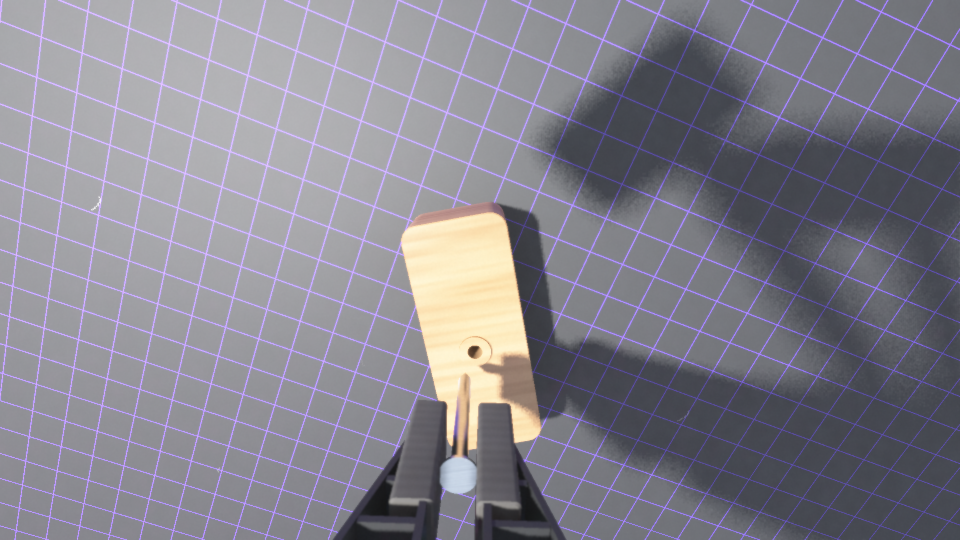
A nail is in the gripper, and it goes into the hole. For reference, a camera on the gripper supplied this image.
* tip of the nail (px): [465, 373]
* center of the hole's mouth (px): [474, 352]
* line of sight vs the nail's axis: 23 degrees
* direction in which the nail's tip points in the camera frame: [0.00, -0.17, 0.98]
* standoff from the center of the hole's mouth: 8.5 mm
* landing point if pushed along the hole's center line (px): [466, 362]
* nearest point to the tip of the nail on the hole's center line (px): [474, 363]
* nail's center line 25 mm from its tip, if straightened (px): [462, 414]
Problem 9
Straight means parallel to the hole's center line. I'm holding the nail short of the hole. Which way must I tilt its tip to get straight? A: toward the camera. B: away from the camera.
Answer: A
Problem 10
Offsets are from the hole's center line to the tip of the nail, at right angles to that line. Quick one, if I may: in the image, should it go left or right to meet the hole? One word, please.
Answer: right
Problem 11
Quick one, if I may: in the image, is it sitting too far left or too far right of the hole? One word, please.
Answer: left
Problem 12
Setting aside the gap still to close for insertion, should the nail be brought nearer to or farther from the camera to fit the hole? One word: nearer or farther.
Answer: nearer
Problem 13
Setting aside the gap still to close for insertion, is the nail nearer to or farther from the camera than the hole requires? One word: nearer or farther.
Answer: farther
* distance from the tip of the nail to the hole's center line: 5.2 mm
